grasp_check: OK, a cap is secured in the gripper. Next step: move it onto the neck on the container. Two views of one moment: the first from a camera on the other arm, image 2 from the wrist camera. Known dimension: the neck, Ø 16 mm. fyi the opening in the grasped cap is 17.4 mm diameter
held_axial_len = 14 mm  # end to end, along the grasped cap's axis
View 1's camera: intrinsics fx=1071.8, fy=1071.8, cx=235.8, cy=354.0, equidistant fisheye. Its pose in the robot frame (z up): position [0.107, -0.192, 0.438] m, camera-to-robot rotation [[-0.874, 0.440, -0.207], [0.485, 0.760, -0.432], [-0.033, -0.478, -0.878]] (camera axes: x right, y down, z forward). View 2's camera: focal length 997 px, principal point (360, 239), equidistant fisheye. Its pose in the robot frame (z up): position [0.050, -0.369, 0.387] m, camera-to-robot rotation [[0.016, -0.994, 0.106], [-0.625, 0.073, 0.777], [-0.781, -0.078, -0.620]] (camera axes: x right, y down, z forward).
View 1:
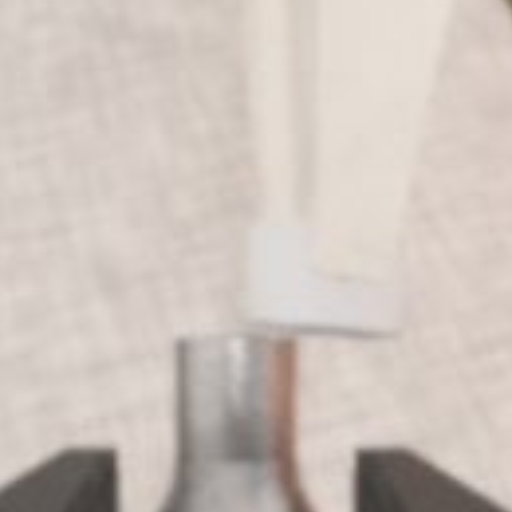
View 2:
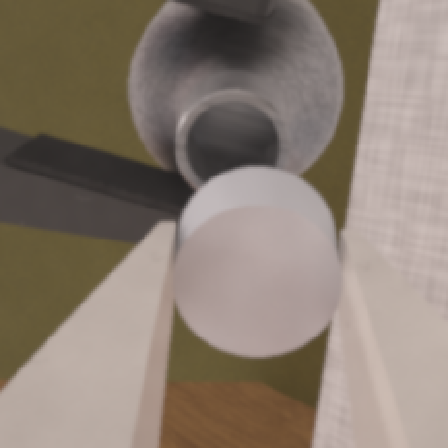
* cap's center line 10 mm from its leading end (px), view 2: (257, 270)
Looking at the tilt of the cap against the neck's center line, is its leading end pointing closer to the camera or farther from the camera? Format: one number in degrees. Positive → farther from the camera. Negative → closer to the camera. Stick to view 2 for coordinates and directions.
-4
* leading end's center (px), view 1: (323, 331)
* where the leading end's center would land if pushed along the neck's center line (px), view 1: (323, 338)
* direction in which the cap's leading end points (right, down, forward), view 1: [-0.08, 1.00, -0.03]
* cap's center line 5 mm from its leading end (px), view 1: (325, 295)
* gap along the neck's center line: 1 mm
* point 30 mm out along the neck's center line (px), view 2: (229, 219)
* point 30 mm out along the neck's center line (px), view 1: (236, 110)
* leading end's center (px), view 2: (256, 238)
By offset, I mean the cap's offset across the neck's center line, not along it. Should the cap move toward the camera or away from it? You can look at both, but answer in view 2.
toward
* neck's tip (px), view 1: (236, 337)
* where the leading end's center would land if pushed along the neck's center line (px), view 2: (256, 236)
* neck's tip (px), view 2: (232, 147)
